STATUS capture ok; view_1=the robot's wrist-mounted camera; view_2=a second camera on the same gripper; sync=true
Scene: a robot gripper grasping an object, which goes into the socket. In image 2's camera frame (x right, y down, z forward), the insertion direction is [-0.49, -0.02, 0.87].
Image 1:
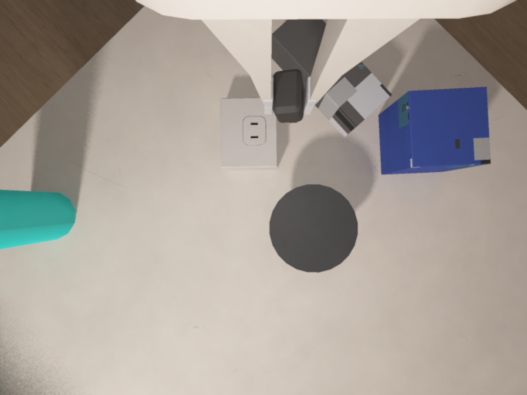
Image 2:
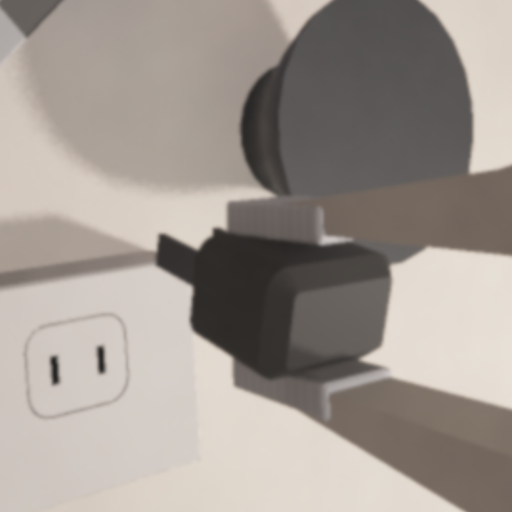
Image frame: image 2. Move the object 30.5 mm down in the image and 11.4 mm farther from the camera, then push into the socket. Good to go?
Not yet. Tilt the object's back end 11° up in the image and 5° closer to the camera, pivoting on its tip. Then make that move, and guide it straight in.
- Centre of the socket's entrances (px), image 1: (254, 130)
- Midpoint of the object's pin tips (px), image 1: (293, 113)
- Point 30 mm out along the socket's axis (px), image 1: (251, 119)
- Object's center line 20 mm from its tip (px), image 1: (290, 102)
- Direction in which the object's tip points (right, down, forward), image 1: [0.23, 0.01, 0.97]
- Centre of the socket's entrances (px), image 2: (78, 365)
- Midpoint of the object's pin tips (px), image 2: (186, 245)
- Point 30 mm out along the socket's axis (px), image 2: (148, 396)
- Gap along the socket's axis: 44.1 mm
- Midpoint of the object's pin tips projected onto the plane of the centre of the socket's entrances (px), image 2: (74, 229)
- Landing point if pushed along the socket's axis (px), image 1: (288, 131)
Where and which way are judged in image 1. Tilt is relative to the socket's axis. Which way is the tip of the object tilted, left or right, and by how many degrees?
Right, 12 degrees
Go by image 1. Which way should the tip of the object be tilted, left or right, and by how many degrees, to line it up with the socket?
Left, 12 degrees
